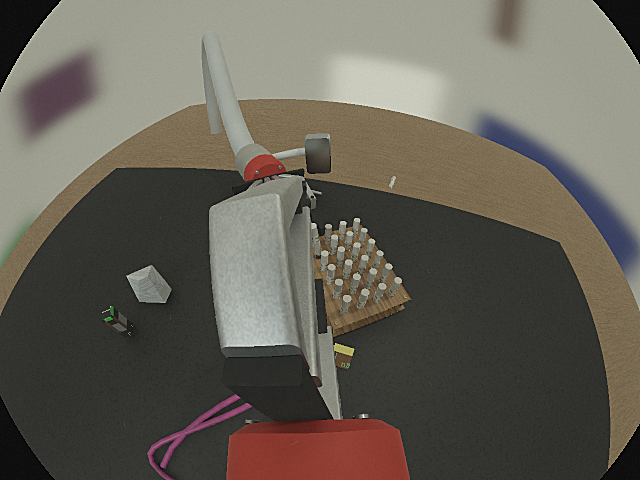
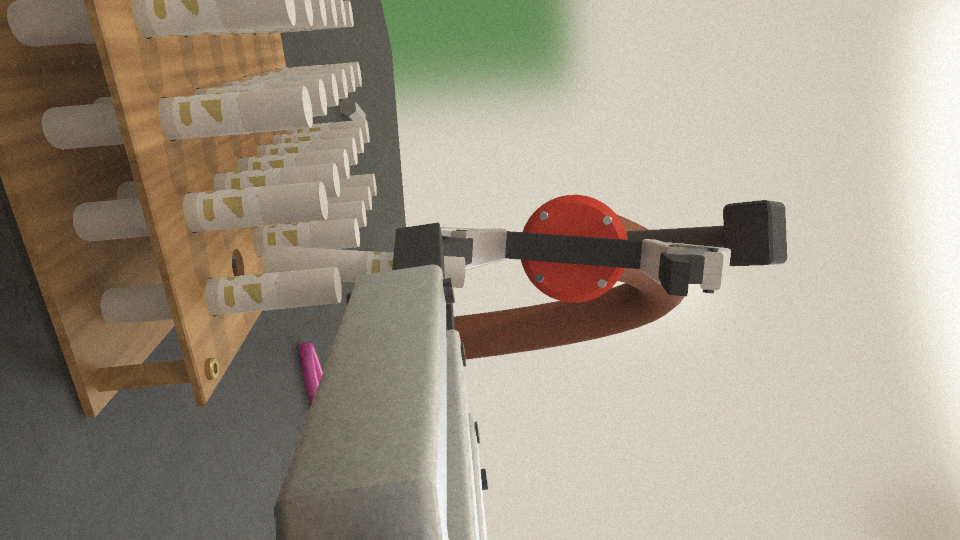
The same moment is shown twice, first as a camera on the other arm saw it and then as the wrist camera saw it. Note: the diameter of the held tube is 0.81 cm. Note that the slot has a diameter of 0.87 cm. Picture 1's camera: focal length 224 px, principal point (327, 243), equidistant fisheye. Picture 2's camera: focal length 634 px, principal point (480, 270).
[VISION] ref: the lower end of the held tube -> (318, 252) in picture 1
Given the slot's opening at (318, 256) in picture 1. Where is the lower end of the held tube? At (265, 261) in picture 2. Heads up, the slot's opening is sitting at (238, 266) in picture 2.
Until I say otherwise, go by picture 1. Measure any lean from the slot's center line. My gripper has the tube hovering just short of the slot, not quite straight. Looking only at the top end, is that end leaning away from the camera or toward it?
Toward the camera.
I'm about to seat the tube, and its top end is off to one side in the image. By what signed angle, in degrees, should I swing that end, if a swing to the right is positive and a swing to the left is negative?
9°
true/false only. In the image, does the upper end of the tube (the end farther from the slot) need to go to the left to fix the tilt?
false
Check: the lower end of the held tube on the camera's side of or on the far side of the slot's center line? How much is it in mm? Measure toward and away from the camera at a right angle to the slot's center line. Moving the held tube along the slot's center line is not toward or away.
far side, 0.1 mm
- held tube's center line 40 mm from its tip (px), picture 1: (313, 231)
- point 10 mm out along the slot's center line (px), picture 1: (318, 251)
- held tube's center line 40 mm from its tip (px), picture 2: (425, 270)
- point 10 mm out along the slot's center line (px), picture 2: (278, 262)
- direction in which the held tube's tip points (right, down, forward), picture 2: [-0.98, -0.06, -0.16]
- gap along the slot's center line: 6.8 mm
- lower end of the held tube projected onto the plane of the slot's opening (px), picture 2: (237, 263)
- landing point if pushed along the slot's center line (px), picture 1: (318, 256)
